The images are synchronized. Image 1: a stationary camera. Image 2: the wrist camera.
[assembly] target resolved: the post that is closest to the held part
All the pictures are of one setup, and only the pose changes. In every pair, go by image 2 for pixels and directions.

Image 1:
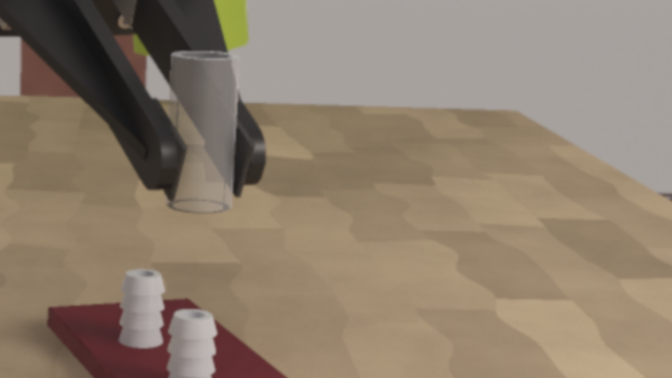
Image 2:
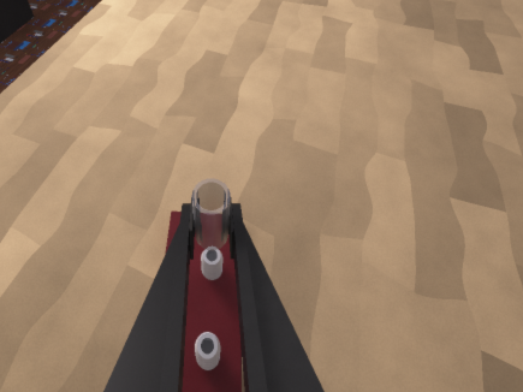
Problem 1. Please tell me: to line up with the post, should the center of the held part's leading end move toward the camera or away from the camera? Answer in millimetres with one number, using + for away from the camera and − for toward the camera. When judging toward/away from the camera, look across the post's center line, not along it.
0.0
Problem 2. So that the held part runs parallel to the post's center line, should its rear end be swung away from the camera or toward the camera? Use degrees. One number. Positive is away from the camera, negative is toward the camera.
0
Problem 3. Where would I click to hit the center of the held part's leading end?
(211, 233)
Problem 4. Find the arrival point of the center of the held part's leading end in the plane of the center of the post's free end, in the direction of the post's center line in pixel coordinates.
(211, 255)

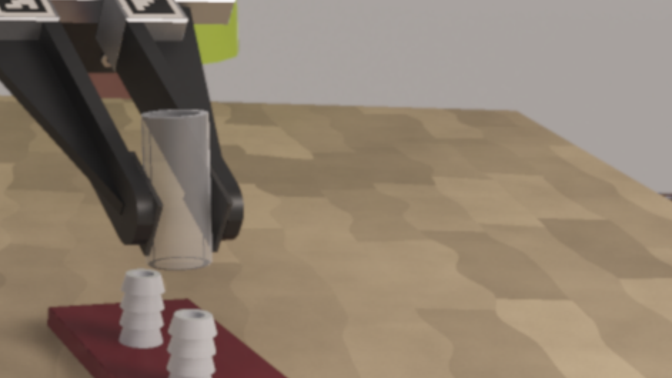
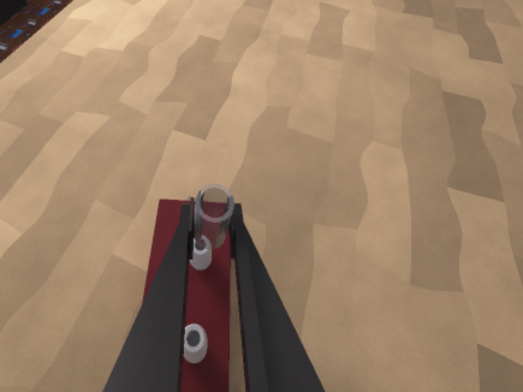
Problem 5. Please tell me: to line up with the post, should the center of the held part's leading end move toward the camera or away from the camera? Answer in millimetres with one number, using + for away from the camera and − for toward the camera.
-0.7
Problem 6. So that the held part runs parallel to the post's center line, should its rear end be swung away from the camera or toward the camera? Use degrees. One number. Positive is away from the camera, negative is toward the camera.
4
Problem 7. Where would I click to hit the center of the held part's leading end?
(209, 232)
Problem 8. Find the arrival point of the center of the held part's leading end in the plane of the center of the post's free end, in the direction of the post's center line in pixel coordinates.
(209, 242)

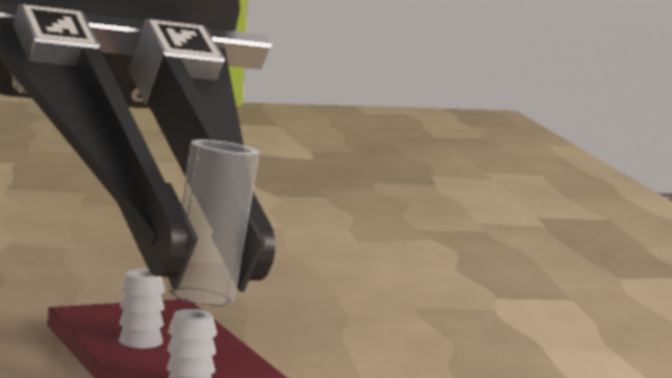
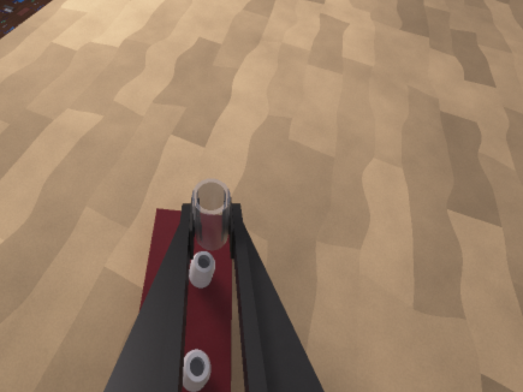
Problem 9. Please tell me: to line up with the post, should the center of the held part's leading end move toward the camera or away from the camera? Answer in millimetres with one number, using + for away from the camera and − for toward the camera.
-9.6
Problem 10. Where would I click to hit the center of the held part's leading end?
(211, 233)
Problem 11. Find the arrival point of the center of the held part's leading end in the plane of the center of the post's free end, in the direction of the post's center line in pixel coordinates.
(209, 239)

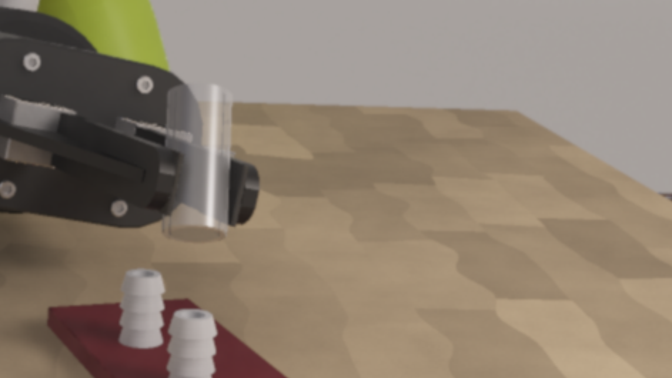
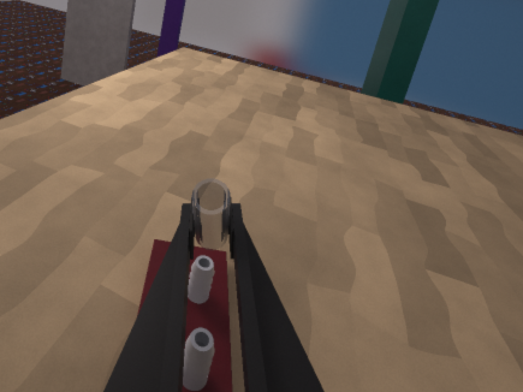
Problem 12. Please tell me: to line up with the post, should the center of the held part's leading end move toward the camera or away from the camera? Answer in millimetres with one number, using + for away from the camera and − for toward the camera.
2.1
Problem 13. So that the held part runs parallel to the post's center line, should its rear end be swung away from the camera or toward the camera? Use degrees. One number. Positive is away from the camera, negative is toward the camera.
29
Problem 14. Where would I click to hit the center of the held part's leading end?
(211, 233)
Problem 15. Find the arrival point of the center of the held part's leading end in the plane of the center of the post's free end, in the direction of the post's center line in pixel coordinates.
(204, 266)

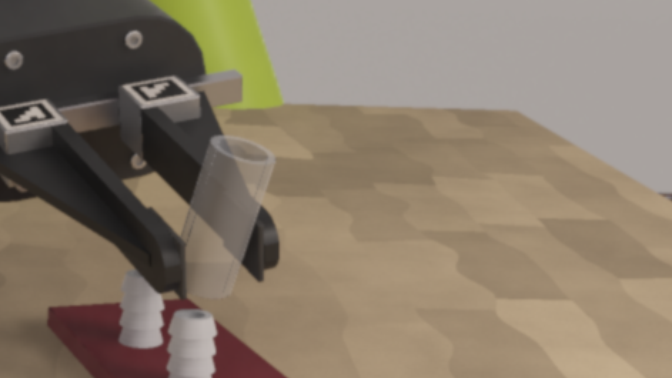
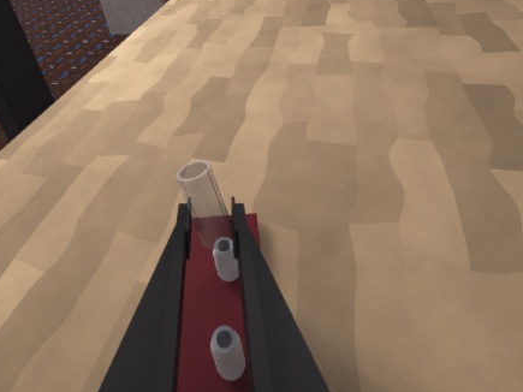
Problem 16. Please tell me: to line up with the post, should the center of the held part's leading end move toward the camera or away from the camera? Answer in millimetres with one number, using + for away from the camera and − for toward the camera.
0.2
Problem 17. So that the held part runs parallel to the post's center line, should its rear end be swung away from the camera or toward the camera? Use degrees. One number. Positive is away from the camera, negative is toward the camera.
-15
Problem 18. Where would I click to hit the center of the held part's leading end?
(218, 236)
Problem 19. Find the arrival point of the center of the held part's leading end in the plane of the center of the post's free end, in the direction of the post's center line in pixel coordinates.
(220, 246)
